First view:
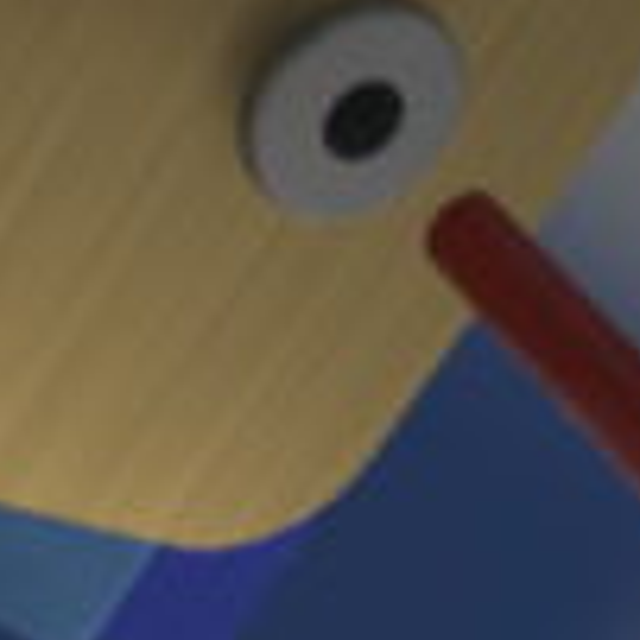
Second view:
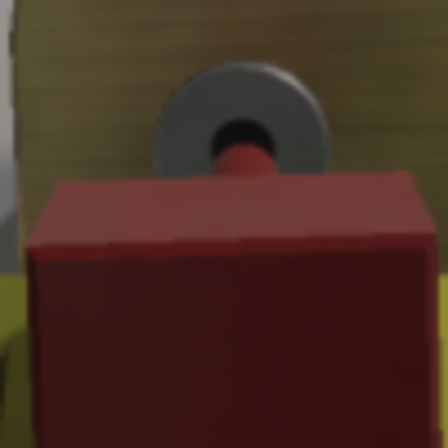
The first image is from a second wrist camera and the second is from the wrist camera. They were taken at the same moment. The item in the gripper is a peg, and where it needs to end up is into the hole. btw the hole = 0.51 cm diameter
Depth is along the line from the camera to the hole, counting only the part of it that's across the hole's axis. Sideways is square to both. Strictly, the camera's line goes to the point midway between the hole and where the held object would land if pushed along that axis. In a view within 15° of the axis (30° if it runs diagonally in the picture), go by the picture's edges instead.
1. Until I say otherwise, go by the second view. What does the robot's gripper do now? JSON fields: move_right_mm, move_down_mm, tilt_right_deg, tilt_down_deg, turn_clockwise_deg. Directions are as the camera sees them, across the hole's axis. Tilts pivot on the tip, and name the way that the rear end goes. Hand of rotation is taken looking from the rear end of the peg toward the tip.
{"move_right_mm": -0.1, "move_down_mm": 0.1, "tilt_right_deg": 0, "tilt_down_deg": 0, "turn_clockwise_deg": 0}
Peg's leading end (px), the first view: (463, 230)
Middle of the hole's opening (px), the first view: (363, 121)
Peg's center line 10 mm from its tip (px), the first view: (565, 339)
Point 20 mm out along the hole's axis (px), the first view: (558, 331)
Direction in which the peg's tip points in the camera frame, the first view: [-0.56, -0.65, 0.52]
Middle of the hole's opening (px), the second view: (242, 151)
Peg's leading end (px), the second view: (243, 179)
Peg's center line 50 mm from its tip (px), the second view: (238, 441)
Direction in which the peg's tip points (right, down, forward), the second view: [-0.01, -0.07, 1.00]
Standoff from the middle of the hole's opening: 11 mm
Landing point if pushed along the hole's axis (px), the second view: (243, 150)
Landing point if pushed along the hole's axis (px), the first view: (363, 123)
